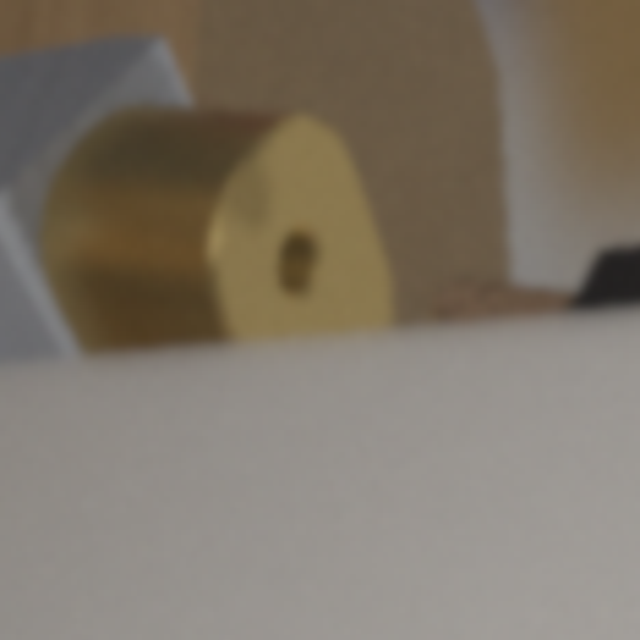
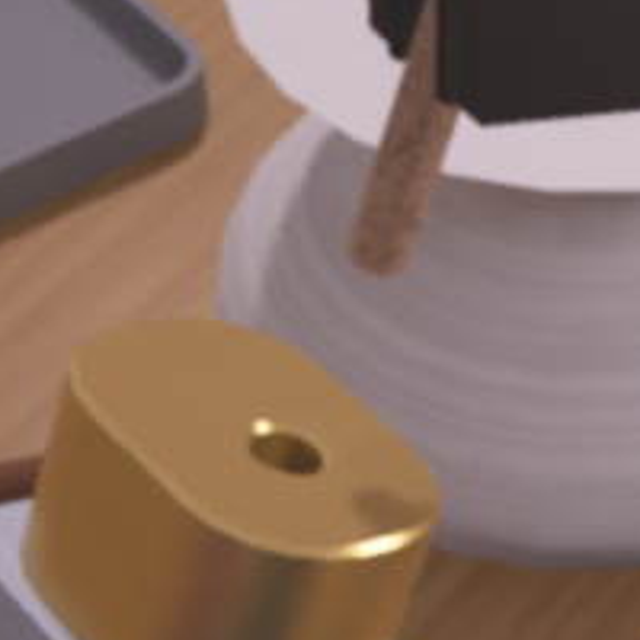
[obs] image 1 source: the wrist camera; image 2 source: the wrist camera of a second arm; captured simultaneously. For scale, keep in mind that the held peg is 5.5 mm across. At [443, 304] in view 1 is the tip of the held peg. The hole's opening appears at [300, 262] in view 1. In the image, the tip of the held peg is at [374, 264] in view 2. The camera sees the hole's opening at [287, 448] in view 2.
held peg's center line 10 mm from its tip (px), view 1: [534, 315]
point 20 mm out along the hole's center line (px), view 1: [470, 282]
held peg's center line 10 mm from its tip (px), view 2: [408, 162]
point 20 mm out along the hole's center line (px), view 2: [350, 254]
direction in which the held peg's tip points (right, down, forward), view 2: [-0.32, 0.83, 0.45]
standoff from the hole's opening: 18.5 mm
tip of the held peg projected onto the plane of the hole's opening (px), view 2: [315, 441]
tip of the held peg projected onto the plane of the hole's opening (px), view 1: [284, 284]
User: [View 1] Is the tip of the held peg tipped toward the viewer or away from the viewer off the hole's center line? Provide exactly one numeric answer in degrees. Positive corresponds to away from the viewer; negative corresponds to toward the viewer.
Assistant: 0
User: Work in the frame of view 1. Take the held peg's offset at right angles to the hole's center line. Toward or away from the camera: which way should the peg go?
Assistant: Away from the camera
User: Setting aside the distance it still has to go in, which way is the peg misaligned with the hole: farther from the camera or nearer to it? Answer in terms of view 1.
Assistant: Nearer
